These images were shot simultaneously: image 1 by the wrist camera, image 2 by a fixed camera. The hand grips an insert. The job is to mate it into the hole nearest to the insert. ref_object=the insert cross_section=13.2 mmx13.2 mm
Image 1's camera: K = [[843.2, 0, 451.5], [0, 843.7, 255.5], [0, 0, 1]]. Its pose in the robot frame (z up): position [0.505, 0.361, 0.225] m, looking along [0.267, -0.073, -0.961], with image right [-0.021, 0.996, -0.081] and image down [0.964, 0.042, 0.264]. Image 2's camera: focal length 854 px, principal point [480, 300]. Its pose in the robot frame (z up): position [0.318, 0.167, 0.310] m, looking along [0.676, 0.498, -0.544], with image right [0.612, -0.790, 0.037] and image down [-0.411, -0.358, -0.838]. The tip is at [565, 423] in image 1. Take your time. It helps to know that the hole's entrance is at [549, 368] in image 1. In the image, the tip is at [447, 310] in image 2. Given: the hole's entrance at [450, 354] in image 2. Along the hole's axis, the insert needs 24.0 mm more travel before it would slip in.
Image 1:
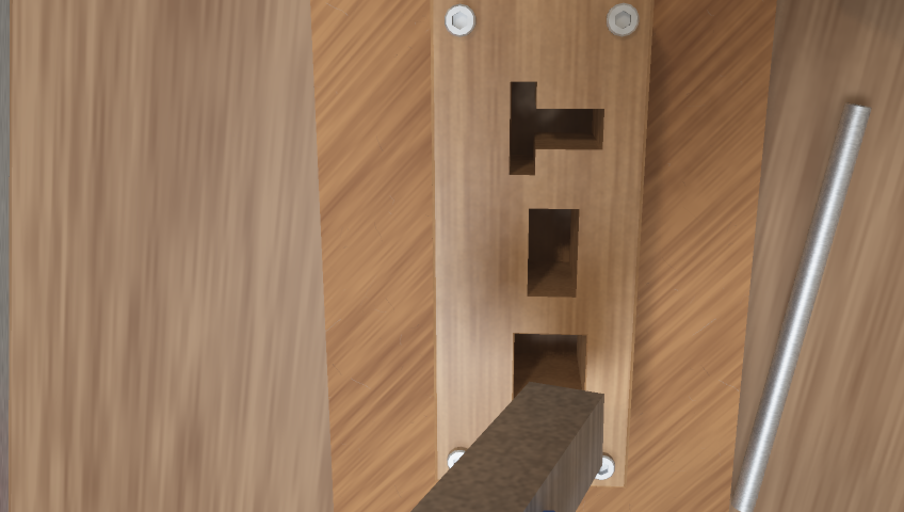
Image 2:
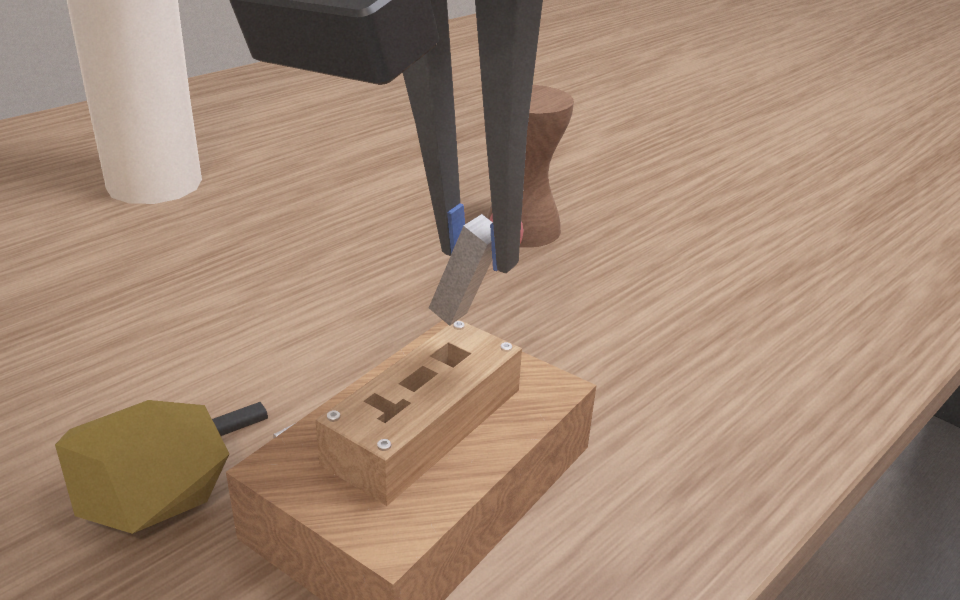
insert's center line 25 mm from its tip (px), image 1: [512, 495]
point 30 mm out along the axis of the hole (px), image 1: [554, 440]
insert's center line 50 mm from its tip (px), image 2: [483, 232]
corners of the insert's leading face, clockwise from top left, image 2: [428, 308], [445, 295], [466, 313], [449, 326]
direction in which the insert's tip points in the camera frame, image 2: [-0.32, 0.67, 0.67]
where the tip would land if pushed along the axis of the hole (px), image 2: [446, 353]
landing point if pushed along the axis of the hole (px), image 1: [559, 367]
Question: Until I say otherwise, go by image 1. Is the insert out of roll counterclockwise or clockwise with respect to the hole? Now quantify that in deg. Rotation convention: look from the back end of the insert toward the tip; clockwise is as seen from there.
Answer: counterclockwise, 1.1 degrees
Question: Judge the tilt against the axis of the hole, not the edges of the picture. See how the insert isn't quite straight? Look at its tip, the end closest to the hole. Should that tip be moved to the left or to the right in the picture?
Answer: Left
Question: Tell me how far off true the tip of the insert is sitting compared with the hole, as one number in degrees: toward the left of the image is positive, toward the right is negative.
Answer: -20.5°
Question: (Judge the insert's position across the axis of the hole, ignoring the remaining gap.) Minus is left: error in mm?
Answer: 2.0 mm
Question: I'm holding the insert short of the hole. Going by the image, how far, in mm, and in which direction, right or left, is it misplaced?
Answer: 2.0 mm, right
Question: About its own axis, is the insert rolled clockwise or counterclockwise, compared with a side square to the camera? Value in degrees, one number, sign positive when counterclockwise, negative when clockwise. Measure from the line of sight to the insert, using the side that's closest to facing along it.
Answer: 31.1
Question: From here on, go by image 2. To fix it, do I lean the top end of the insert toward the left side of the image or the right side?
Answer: Left side
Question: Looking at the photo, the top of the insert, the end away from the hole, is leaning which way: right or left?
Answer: right
